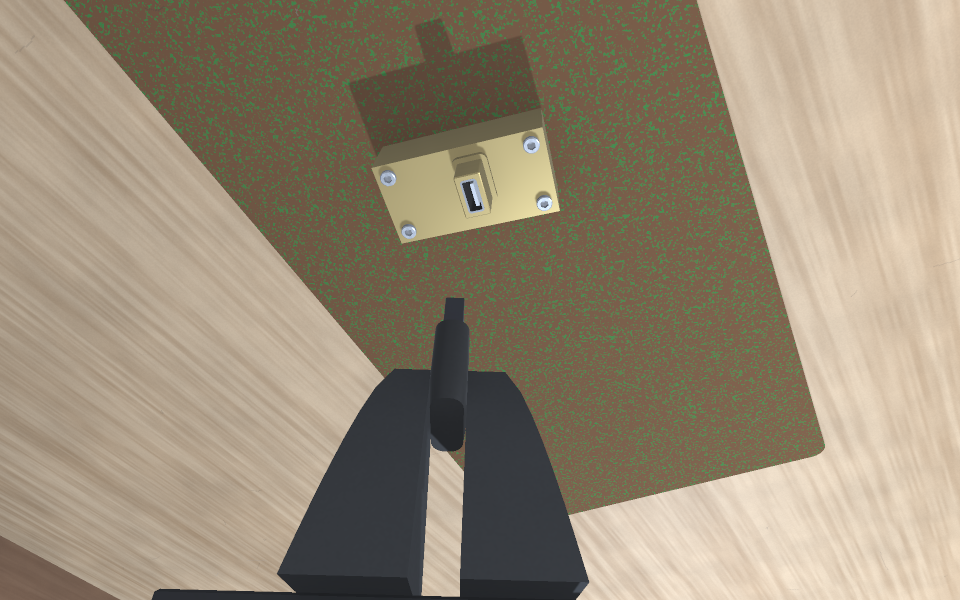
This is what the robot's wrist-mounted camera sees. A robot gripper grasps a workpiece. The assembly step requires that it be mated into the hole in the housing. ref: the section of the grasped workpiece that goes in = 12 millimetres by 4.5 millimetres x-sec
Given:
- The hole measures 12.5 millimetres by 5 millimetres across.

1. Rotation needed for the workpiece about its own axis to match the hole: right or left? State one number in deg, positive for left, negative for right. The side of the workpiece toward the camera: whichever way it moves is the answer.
+17
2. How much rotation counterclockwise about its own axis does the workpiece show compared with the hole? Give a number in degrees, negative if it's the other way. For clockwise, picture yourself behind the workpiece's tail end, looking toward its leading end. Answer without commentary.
-17
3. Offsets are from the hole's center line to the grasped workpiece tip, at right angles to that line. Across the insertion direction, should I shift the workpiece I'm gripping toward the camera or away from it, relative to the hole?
I should shift it away from the camera.
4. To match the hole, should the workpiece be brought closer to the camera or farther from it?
Farther
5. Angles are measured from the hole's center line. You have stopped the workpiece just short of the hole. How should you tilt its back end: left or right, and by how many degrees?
Left, 3°
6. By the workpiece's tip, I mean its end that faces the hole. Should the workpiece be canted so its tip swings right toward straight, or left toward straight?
Right
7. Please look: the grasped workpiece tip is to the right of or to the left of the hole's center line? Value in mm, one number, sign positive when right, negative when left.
+1
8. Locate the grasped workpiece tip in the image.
(454, 316)
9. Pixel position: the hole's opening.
(472, 196)
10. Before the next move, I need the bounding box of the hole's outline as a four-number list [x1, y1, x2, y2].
[461, 180, 482, 211]
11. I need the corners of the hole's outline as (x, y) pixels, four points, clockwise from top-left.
(461, 183), (474, 180), (482, 209), (470, 211)
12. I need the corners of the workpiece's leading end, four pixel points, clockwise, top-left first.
(445, 296), (464, 297), (463, 335), (446, 334)
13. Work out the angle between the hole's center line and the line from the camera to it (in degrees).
27°
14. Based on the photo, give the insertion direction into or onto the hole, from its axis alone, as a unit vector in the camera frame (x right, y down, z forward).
[0.07, -0.59, 0.80]
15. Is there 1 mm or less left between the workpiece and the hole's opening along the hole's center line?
no
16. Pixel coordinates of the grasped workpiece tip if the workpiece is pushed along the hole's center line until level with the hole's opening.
(479, 169)
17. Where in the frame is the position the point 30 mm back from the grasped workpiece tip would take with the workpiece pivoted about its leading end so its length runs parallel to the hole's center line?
(440, 406)
